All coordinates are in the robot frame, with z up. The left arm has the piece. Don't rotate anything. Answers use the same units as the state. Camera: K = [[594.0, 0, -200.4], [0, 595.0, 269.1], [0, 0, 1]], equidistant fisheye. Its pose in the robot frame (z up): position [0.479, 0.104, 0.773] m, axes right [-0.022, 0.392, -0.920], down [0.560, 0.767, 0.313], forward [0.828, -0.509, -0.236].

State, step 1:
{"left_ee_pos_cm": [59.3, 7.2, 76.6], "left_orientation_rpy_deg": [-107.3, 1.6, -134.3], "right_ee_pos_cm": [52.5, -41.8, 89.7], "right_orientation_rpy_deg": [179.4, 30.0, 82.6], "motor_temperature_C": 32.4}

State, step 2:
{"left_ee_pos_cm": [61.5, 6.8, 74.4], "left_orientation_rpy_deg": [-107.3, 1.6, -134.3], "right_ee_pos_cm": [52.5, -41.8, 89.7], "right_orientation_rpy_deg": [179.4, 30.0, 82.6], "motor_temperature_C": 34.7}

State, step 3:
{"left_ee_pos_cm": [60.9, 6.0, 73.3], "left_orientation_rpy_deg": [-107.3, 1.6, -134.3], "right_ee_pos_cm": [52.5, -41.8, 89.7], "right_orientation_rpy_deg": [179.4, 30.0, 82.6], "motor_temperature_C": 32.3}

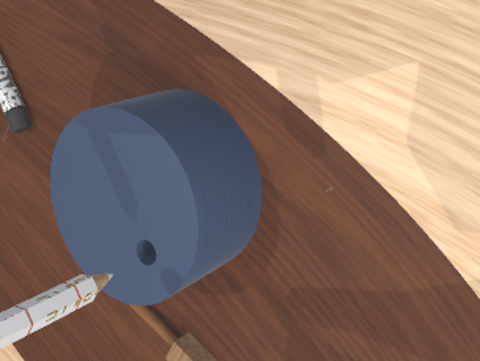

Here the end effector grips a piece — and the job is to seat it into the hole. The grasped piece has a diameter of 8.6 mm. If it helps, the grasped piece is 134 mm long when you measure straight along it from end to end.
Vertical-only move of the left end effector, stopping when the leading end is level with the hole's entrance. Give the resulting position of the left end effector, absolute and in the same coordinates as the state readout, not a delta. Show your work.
Now at [60.9, 6.0, 73.3]
Move by [0.0, 0.0, -2.1]
x: 60.9 + 0.0 = 60.9
y: 6.0 + 0.0 = 6.0
z: 73.3 - 2.1 = 71.2
Answer: [60.9, 6.0, 71.2]
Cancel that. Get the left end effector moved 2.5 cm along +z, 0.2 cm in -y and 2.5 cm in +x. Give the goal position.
[63.4, 5.8, 75.8]
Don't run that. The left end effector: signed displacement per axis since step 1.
[1.6, -1.2, -3.3]
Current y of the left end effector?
6.0 cm
